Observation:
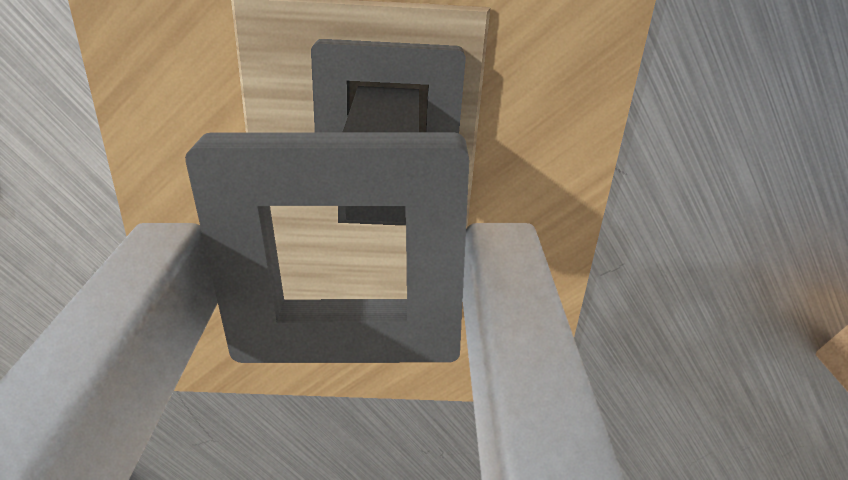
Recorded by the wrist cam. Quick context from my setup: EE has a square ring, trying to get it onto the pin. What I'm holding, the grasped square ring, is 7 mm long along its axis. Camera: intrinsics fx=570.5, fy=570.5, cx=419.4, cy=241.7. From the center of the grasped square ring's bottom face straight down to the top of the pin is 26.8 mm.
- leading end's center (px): (341, 246)
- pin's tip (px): (376, 193)
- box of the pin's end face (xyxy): [344, 163, 408, 222]
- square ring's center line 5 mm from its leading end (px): (338, 262)
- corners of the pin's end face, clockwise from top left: (344, 163), (408, 166), (406, 222), (345, 219)
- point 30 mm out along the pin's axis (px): (365, 269)
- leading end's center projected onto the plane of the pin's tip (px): (356, 182)
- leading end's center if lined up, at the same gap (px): (366, 259)

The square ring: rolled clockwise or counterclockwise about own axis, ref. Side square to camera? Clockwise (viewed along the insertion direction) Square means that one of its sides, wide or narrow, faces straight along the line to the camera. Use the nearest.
counterclockwise

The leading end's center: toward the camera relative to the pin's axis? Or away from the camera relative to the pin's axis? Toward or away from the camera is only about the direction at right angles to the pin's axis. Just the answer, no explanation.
toward

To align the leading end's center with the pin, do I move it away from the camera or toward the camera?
away

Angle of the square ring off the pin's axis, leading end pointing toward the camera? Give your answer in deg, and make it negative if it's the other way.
0

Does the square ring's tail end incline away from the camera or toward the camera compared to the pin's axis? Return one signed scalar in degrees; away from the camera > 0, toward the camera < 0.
0

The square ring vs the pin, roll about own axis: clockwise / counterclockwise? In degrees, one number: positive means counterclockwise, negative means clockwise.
3
